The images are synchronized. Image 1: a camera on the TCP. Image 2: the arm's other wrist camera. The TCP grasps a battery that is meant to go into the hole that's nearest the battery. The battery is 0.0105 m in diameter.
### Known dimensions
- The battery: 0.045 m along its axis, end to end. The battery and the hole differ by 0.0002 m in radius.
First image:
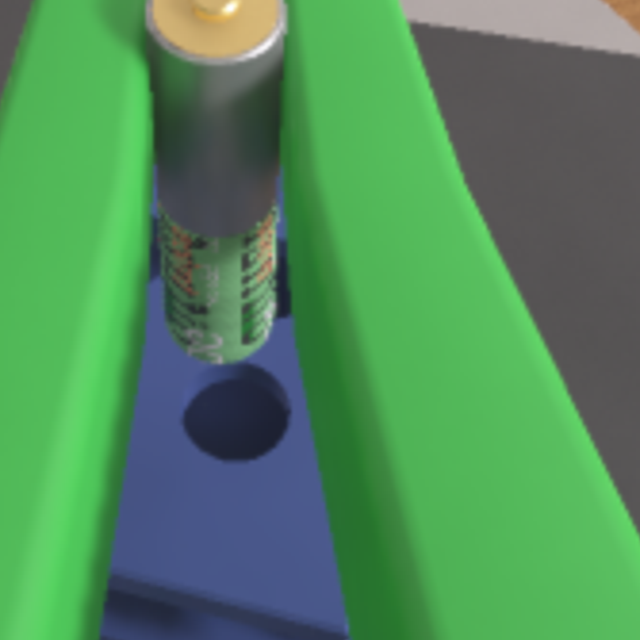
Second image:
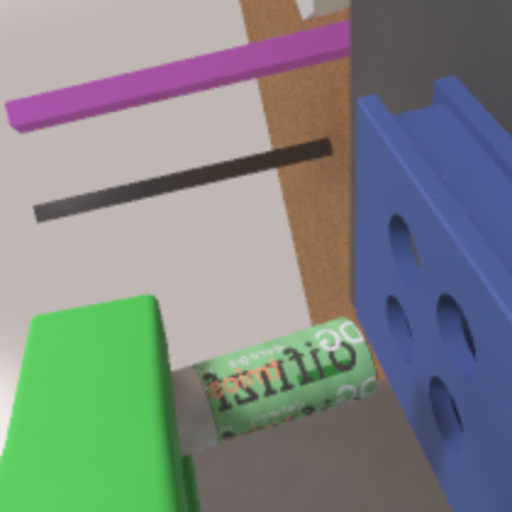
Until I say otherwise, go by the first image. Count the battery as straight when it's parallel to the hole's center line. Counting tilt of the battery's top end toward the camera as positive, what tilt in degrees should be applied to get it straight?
-9°

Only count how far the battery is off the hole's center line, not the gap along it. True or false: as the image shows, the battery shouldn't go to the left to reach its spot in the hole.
True

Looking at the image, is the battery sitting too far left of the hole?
Yes

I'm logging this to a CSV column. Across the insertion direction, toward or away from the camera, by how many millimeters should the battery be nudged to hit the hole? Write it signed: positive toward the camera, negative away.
2.3

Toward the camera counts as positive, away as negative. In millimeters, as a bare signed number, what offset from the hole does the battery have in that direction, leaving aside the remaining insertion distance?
-2.3
